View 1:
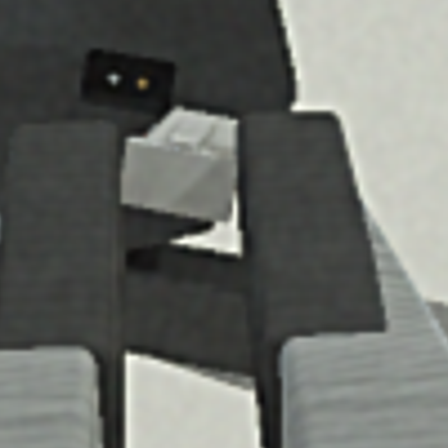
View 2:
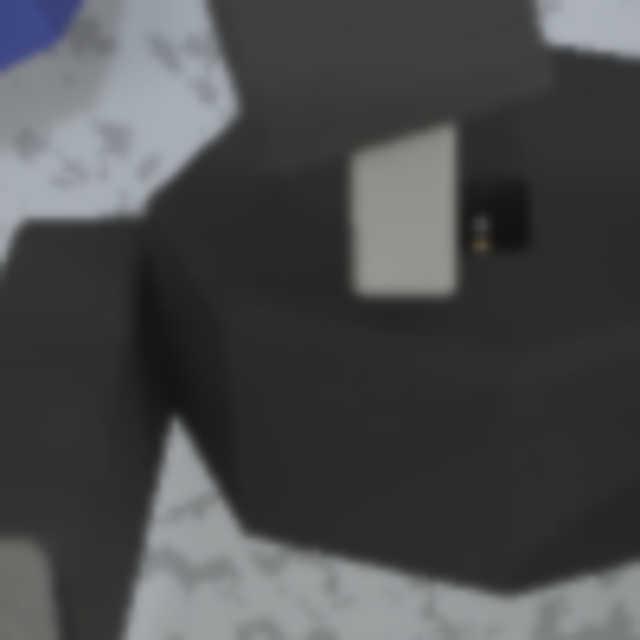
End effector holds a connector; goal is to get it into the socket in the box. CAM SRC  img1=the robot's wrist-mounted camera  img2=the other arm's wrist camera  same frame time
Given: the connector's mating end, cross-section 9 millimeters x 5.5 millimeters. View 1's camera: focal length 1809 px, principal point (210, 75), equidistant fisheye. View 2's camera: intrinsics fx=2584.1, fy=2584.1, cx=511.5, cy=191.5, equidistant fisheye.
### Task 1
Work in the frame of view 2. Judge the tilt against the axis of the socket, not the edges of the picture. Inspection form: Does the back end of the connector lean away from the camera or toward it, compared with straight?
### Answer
The back end leans 7.6° away from the camera.
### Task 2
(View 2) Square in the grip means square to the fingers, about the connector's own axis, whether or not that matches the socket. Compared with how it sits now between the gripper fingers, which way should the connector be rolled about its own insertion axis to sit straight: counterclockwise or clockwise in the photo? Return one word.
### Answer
counterclockwise
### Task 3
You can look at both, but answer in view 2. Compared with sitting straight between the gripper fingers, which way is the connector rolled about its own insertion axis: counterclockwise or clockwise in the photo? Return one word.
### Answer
clockwise
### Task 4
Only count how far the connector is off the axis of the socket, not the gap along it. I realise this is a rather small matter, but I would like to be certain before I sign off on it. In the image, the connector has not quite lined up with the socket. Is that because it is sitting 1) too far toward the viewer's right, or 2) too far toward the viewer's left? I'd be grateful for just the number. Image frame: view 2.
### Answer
2
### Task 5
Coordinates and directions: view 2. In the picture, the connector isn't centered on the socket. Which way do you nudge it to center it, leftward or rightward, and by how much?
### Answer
Rightward, 4.5 mm
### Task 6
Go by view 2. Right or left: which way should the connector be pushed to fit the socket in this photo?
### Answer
It should be pushed to the right.
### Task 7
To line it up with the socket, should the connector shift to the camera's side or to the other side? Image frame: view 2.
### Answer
the other side
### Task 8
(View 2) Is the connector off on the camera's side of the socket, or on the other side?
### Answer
the camera's side
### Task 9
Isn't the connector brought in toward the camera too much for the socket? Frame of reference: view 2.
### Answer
Yes
